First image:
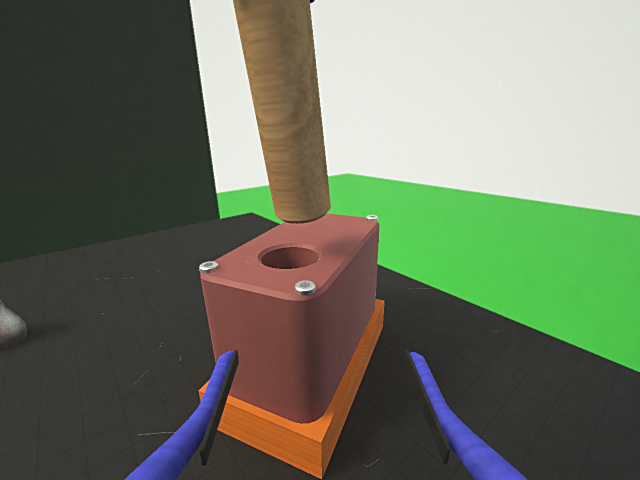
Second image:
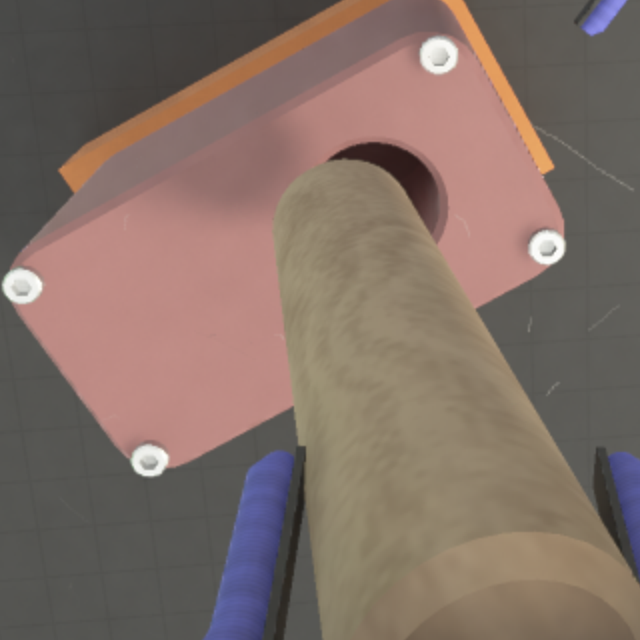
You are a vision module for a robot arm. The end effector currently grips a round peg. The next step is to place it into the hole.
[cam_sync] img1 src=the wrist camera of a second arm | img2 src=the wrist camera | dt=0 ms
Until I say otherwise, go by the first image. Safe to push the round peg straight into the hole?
No. Tilt the round peg's tail end 6 degrees to the right and 6 degrees further from the camera, pivoting on its tip. Shift the round peg 6.4 mm to the left and 0.9 mm further from the camera. Then push it straight in.
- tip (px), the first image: (303, 213)
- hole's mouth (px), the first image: (290, 254)
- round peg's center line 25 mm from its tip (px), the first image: (294, 151)
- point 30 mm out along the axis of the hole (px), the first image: (286, 184)
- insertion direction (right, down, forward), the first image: [0.02, 0.94, 0.35]
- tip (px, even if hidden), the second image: (342, 223)
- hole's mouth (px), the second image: (373, 208)
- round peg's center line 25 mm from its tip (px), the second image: (362, 281)
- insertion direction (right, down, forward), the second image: [-0.06, -0.23, 0.97]
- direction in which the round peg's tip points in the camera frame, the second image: [-0.21, -0.19, 0.96]
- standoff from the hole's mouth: 18.1 mm
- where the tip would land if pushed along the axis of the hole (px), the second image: (346, 187)
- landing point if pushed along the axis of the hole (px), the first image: (305, 254)
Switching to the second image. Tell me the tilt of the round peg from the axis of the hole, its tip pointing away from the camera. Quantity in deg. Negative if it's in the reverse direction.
+3
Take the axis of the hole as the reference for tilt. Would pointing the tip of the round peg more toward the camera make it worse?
No
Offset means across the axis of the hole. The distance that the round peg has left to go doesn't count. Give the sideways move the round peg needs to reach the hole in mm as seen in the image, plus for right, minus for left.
+5.2 mm
